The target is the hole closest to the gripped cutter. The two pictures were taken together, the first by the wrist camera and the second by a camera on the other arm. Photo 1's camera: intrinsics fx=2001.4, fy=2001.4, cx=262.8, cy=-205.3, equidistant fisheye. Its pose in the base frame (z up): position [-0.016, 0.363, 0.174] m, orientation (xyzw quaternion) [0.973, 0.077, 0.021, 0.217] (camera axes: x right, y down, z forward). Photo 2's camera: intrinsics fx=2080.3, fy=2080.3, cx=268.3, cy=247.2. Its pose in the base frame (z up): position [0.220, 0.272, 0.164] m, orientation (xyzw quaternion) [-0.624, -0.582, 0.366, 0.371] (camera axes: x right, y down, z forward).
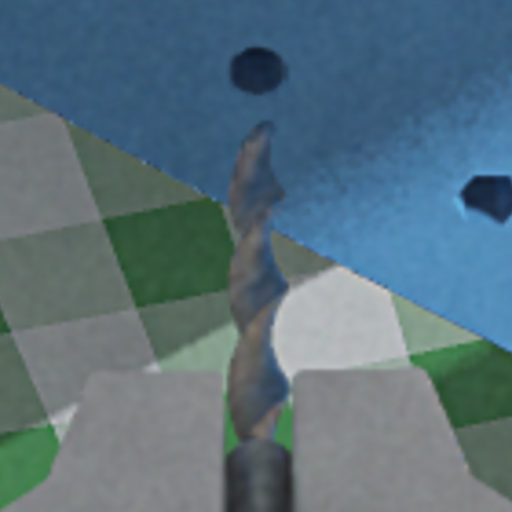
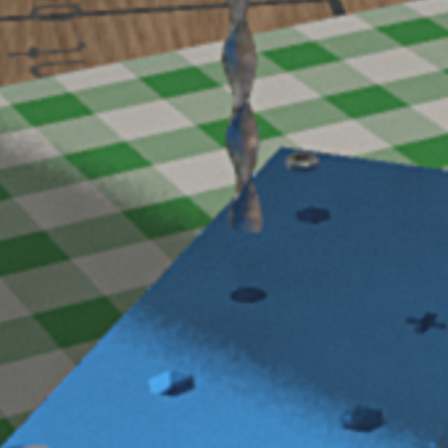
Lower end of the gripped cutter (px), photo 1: (257, 139)
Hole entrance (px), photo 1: (257, 73)
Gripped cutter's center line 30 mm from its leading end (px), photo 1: (259, 417)
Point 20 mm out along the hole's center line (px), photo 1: (258, 231)
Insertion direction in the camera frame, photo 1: [-0.01, -0.43, 0.91]
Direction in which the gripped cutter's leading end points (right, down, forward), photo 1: [-0.01, -0.43, 0.90]
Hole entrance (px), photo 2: (248, 293)
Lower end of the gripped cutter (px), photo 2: (245, 228)
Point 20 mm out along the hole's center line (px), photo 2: (243, 142)
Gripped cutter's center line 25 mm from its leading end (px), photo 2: (238, 31)
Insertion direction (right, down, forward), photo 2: [0.02, 0.89, 0.46]
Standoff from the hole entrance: 8.8 mm
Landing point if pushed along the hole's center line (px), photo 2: (247, 293)
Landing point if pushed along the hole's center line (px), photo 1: (256, 74)
